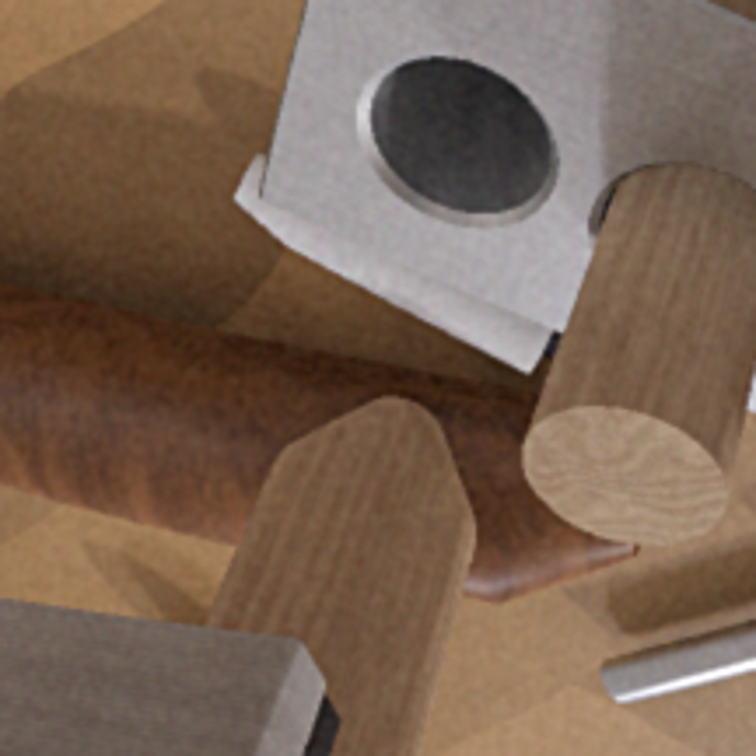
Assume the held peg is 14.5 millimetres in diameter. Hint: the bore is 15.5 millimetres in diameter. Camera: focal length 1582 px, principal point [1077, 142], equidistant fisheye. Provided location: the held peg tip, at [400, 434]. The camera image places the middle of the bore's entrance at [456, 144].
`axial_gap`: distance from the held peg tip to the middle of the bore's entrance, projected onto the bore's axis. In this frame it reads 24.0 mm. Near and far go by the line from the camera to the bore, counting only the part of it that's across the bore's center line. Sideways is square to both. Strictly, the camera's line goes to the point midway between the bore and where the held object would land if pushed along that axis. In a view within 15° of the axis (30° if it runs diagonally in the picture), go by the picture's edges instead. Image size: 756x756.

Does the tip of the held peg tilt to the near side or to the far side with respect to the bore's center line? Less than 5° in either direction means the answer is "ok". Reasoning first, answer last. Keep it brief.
If it were straight, the held peg would be seen about 53° from end-on
It's seen about 42° from end-on
Its rear end leans 53 - 42 = 11° to the near side, so its tip points to the far side
Answer: Far side

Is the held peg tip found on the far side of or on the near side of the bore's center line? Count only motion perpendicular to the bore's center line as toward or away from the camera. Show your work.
Tip at [400, 434], bore at [456, 144]
Gap along the axis ≈ 24.0 mm
Pushed straight in, it lands at [495, 215]
Its miss has a component of 45.1 px to the far side
Scale that way ≈ 9.08 px/mm
Offset = 45.1 / 9.08 = 5.0 mm
Answer: Far side

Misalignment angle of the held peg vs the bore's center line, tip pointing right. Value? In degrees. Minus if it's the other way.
-1
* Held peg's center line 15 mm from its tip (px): [347, 581]
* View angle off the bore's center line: 43°
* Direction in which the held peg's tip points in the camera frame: [-0.11, -0.47, 0.88]
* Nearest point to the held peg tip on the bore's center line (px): [349, 361]
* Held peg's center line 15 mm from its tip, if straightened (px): [332, 604]
